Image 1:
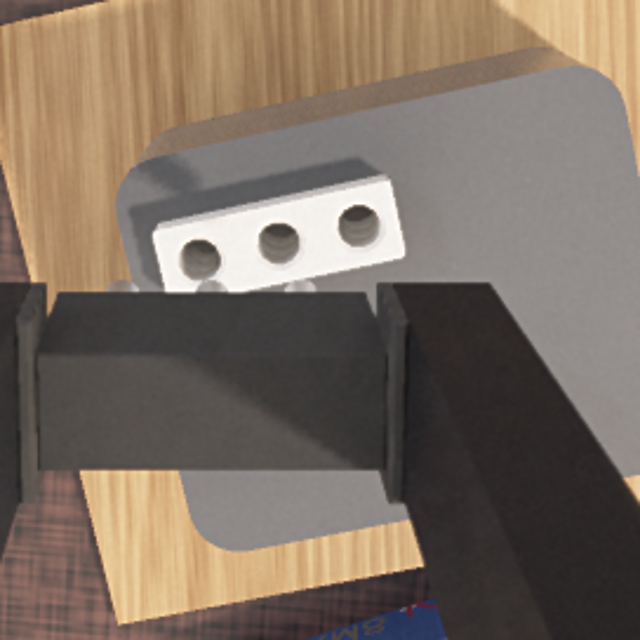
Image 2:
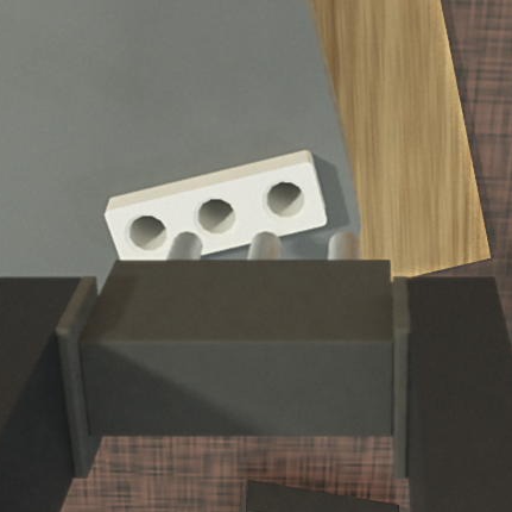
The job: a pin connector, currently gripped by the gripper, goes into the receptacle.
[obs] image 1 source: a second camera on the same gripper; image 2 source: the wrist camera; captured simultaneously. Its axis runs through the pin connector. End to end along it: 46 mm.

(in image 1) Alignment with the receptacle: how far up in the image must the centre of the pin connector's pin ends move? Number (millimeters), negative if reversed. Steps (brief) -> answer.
Tip at (211, 296), receptacle at (278, 244)
Gap along the axis ≈ 19.5 mm
Pushed straight in, it lands at (220, 265)
Its miss has a component of 21.9 px down in the image
Scale that way ≈ 6.67 px/mm
Offset = 21.9 / 6.67 = 3.3 mm
Answer: +3.3

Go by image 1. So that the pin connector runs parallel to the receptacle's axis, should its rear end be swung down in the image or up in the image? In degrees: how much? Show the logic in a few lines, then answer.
Tip at (211, 296)
30 mm back along its center line: (211, 365)
If it were straight, that would be at (195, 357)
The difference has a component of 7.8 px down in the image
At about 8.37 px/mm, that's 7.8 / 8.37 = 0.9 mm
Its rear end leans asin(0.9 / 30) = 2° that way, so its tip points up in the image
Answer: Up, 2°

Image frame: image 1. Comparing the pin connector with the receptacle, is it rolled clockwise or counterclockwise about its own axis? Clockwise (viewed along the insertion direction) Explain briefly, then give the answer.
Across its tip, its midline runs from (106, 296) to (316, 296)
Matched to the receptacle, that would run from (109, 319) to (314, 273)
So it's rolled about 13° clockwise
Answer: Clockwise
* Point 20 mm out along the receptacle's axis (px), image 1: (275, 274)
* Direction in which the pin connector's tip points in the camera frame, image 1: [0.00, -0.19, 0.98]
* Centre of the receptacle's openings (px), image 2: (216, 218)
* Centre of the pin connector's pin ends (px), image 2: (266, 245)
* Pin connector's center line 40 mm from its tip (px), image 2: (242, 366)
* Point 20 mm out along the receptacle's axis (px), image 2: (211, 267)
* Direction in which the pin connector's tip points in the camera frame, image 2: [0.00, -0.45, 0.89]
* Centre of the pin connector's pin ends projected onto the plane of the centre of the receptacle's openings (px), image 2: (266, 198)

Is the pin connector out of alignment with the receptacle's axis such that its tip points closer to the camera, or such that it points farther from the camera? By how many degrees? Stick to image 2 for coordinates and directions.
Farther, 1°
